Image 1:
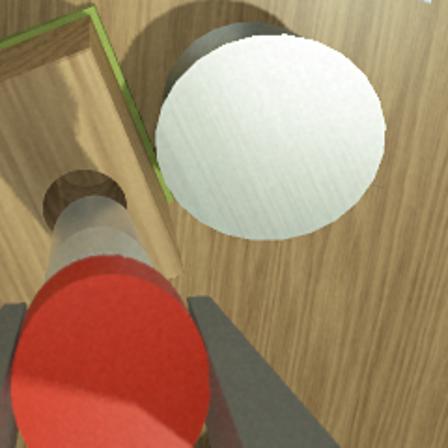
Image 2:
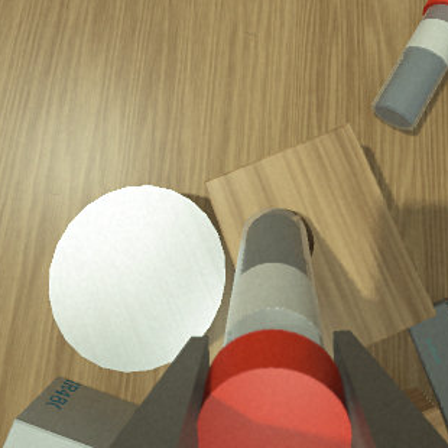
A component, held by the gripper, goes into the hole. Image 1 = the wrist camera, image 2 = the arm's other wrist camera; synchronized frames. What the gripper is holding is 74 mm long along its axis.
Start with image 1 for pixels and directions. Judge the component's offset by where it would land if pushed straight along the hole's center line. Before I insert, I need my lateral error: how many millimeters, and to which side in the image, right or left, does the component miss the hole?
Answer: 2.8 mm, right
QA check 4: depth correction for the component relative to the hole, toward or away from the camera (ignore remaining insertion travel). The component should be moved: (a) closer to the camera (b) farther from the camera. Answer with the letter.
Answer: a
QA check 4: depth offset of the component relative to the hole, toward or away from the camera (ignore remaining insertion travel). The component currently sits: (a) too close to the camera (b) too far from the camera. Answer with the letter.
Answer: b
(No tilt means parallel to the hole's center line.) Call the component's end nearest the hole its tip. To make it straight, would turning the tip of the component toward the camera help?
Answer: Yes
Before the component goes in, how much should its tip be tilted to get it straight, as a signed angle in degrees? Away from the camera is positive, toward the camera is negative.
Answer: -21°
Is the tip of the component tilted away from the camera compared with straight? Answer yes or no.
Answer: yes
